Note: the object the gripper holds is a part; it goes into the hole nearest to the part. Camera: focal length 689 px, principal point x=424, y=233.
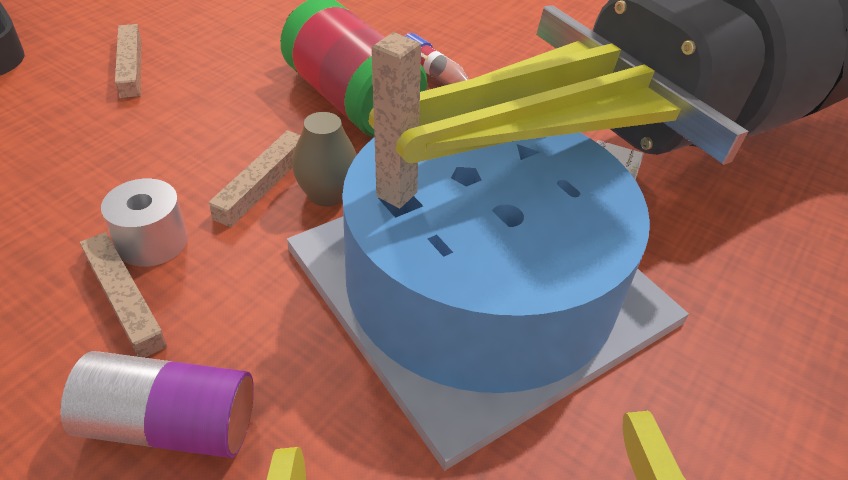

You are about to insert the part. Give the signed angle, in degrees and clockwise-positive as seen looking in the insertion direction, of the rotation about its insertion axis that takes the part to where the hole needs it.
+21°
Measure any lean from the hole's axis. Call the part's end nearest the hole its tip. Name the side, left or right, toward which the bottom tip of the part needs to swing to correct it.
left
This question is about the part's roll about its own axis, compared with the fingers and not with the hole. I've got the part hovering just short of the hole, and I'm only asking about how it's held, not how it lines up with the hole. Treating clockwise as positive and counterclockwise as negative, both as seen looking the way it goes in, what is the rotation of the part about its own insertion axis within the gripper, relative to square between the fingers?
-21°
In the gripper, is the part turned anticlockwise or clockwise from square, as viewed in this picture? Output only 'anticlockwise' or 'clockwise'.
anticlockwise
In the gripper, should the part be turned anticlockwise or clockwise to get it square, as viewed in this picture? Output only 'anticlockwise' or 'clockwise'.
clockwise
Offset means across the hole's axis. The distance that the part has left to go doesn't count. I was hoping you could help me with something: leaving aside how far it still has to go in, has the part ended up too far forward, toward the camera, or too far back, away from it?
back
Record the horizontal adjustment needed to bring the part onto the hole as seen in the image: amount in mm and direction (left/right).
1 mm right
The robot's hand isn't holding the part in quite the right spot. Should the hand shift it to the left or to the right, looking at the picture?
It should shift it to the right.
